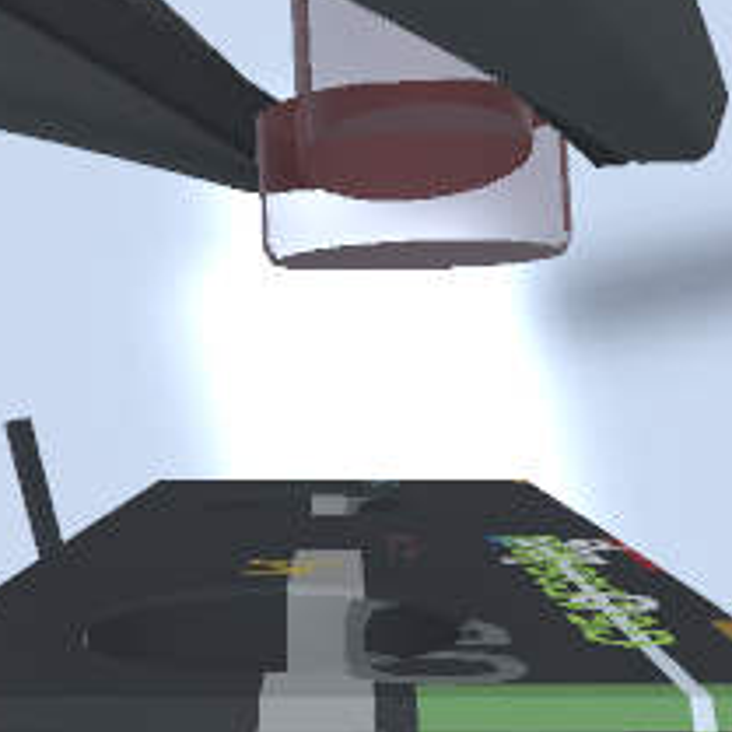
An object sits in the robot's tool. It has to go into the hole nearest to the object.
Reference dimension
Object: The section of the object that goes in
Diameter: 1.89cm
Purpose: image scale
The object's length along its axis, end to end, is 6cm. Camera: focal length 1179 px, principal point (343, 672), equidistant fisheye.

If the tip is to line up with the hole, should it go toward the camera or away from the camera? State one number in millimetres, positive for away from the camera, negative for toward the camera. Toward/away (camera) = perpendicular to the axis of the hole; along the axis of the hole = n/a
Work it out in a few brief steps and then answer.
Tip at (418, 257), hole at (272, 622)
Gap along the axis ≈ 20.4 mm
Pushed straight in, it lands at (415, 584)
Its miss has a component of 37.3 px away from the camera
Scale that way ≈ 3.41 px/mm
Offset = 37.3 / 3.41 = 10.9 mm
=> -10.9

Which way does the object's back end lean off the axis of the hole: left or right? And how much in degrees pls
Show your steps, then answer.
Tip at (418, 257)
10 mm back along its center line: (409, 100)
If it were straight, that would be at (418, 99)
The difference has a component of 8.1 px left
At about 16.37 px/mm, that's 8.1 / 16.37 = 0.5 mm
Its back end leans asin(0.5 / 10) = 3° that way, so its tip points right
=> left, 3°
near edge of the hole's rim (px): (258, 670)
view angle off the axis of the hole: 78°
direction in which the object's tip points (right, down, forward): [0.05, 0.97, 0.24]
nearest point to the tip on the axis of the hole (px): (269, 238)
